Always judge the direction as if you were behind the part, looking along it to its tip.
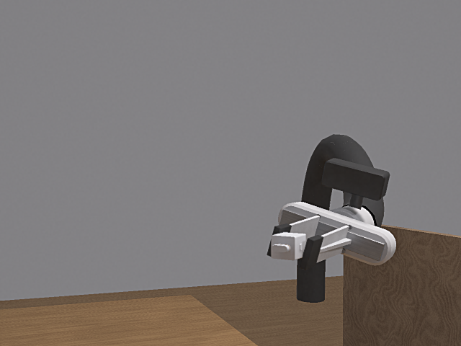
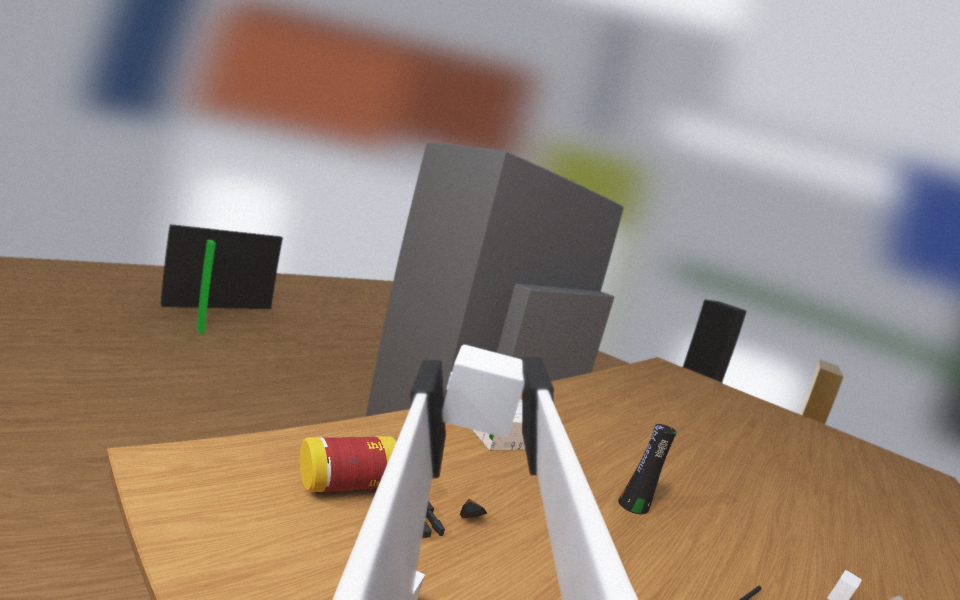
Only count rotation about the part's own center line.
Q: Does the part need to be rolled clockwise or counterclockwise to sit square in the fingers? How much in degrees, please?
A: 16° counterclockwise
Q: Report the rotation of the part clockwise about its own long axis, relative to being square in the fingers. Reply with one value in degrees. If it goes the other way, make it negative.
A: 16
